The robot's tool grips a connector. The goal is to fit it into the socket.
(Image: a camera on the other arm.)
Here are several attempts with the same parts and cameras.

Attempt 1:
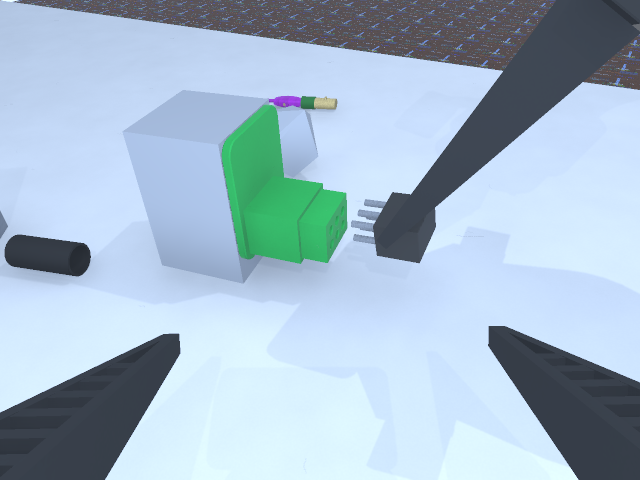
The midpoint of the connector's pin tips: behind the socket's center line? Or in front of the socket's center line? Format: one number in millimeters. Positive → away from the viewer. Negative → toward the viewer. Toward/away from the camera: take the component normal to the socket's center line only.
-4
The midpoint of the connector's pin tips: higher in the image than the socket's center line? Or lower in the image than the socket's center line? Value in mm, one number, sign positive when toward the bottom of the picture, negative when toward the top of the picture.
-5
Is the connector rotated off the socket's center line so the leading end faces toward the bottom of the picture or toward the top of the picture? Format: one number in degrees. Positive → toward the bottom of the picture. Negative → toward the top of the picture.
1
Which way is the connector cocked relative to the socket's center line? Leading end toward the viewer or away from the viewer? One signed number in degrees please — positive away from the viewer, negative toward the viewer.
7

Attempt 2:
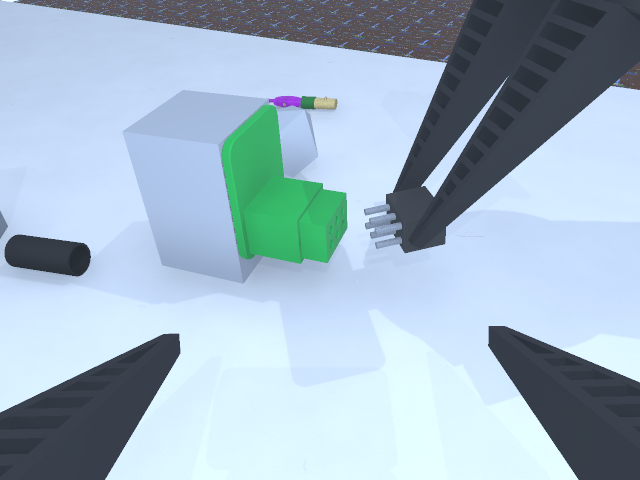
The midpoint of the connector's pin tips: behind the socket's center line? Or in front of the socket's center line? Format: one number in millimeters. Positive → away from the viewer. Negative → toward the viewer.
-2
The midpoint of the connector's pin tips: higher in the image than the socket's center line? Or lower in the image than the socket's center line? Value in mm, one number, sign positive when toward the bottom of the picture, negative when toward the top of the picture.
-2
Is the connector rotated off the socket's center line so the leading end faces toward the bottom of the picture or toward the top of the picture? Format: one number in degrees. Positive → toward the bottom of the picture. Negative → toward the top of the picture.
22
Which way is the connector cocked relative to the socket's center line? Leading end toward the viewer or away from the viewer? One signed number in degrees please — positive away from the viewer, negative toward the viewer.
-26

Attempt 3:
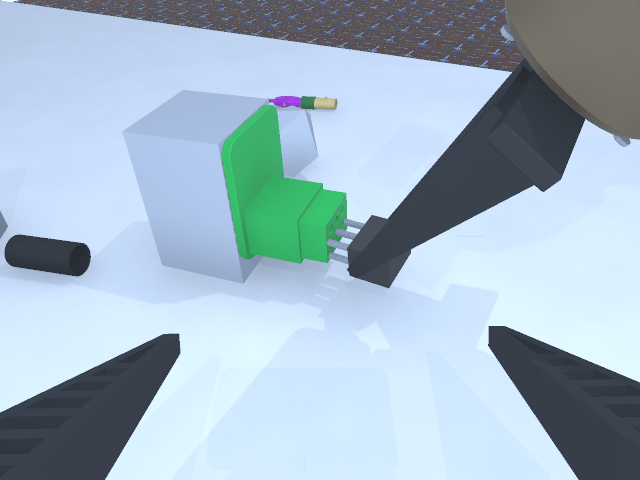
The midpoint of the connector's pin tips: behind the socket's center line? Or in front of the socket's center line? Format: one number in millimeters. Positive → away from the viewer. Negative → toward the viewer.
-2
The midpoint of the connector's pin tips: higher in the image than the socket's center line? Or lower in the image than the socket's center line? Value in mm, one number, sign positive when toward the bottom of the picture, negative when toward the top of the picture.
5
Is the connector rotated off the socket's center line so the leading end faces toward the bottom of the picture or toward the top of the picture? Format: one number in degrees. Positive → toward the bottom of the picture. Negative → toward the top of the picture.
-5
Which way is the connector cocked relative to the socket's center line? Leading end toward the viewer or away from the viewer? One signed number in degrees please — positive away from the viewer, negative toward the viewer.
7

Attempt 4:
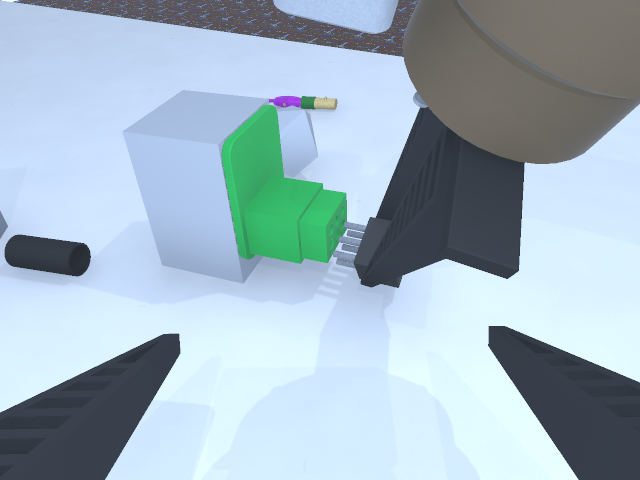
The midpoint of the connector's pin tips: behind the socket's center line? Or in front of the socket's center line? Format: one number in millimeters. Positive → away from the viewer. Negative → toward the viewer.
6
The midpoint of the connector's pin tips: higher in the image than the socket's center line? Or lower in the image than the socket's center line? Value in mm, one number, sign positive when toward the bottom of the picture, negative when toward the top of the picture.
7
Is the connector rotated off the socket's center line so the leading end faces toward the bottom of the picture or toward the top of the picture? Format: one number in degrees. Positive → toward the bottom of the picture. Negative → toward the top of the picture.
-1
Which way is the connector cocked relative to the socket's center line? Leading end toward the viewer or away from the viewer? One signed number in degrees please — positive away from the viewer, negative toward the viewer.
2

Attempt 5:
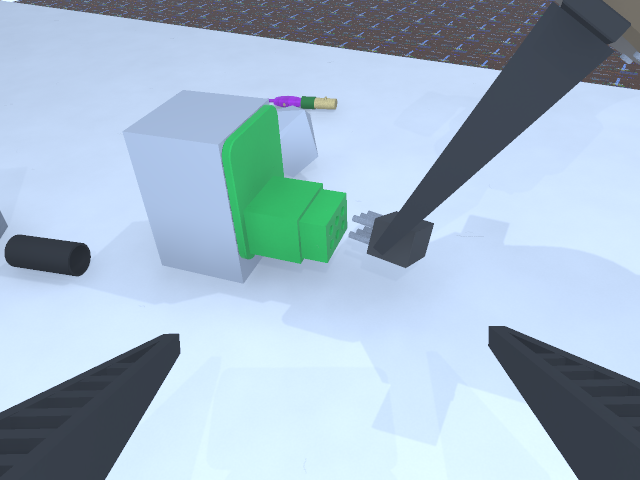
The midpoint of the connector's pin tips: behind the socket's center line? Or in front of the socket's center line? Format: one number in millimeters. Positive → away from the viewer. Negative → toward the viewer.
5
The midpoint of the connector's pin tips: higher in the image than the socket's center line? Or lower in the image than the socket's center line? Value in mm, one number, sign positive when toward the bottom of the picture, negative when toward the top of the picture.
-4
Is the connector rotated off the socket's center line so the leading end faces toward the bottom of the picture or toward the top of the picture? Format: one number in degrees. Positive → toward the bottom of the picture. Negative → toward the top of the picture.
-9
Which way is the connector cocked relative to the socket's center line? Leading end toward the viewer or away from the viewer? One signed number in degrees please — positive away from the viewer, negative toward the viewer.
8

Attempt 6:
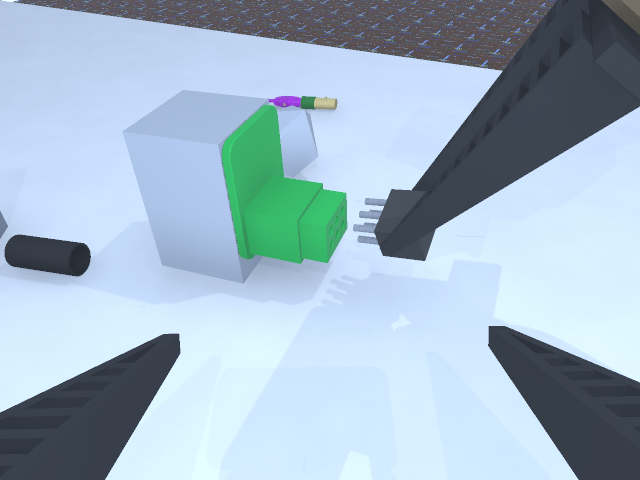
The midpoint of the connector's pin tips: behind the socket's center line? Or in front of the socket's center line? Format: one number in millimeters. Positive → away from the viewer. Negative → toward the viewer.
-4
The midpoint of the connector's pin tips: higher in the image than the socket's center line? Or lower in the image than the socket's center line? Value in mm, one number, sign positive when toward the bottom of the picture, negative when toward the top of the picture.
-5
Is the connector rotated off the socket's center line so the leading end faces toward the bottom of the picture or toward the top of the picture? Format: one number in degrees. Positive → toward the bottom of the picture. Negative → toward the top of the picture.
4
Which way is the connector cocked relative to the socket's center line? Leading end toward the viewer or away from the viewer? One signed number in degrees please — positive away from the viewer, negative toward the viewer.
10
